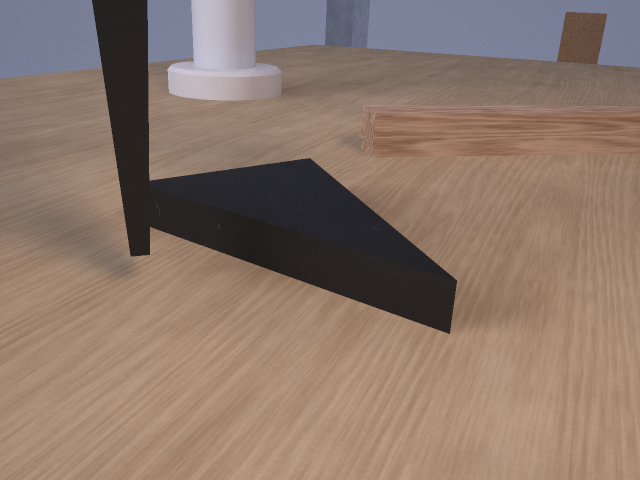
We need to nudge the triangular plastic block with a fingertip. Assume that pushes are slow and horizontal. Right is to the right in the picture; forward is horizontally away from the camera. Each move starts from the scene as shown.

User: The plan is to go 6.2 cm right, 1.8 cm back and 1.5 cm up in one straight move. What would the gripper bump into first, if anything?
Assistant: Nothing

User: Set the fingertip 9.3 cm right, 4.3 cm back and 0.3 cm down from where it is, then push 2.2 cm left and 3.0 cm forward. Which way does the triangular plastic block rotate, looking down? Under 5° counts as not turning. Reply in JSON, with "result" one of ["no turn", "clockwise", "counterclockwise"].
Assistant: {"result": "no turn"}

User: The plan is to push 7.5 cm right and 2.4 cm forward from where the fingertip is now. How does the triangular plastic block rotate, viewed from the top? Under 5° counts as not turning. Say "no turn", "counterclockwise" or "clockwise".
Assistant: counterclockwise

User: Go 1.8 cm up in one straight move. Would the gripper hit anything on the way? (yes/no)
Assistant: no

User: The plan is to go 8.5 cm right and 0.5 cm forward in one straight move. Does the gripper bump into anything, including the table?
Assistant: Yes.

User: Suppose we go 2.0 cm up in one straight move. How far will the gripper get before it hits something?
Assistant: All the way

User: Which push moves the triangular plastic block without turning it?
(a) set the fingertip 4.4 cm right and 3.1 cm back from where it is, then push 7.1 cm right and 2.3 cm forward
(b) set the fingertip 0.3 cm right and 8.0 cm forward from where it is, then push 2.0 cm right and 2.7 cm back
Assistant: (b)

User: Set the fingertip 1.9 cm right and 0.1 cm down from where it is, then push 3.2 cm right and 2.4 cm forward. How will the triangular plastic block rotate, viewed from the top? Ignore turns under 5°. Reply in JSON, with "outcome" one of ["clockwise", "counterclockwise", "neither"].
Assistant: {"outcome": "counterclockwise"}

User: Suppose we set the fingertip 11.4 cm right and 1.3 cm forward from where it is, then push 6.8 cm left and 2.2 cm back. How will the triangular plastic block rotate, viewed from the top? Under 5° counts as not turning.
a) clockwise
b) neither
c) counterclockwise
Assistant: a

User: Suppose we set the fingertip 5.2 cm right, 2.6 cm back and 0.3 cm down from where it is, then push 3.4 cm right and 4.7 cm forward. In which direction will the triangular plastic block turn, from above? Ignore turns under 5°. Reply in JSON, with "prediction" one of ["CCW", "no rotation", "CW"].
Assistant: {"prediction": "CCW"}

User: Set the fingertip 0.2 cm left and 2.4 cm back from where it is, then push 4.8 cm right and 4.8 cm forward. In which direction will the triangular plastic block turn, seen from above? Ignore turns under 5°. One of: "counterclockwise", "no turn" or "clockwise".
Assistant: counterclockwise

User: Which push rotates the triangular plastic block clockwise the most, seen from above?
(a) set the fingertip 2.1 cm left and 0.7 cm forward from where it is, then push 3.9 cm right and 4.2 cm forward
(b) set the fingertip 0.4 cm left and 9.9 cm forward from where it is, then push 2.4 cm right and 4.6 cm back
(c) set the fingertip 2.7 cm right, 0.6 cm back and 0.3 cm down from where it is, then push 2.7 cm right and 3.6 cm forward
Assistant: (a)

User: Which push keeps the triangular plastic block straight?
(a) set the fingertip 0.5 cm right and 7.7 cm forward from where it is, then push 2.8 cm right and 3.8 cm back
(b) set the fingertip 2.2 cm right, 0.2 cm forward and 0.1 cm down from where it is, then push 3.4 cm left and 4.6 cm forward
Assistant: (a)
